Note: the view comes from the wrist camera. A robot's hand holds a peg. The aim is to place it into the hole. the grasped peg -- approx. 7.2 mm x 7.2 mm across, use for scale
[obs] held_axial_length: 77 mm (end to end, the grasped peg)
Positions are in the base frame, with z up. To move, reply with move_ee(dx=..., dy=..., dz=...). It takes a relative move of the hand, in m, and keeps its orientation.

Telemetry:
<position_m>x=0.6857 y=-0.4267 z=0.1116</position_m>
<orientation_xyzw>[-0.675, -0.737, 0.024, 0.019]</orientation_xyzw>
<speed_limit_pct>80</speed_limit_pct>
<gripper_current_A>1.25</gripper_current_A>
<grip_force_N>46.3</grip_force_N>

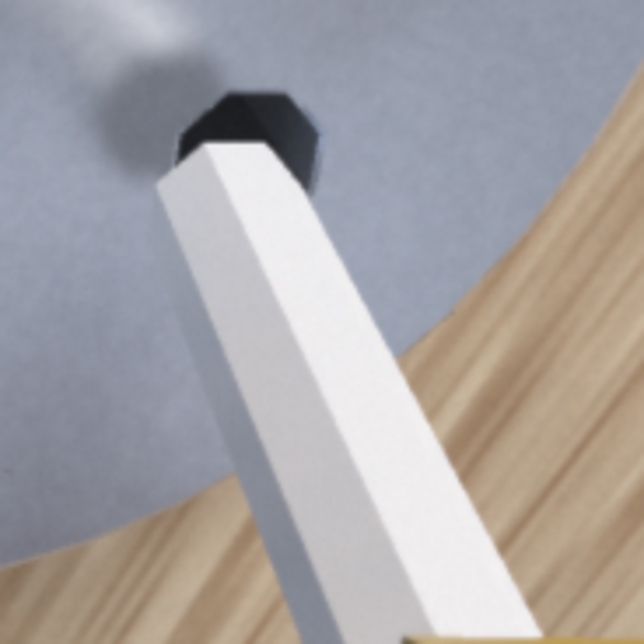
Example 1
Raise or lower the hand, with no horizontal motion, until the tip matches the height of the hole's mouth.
move_ee(dx=0.0000, dy=0.0000, dz=-0.0067)
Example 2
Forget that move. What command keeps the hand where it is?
move_ee(dx=0.0000, dy=0.0000, dz=0.0000)
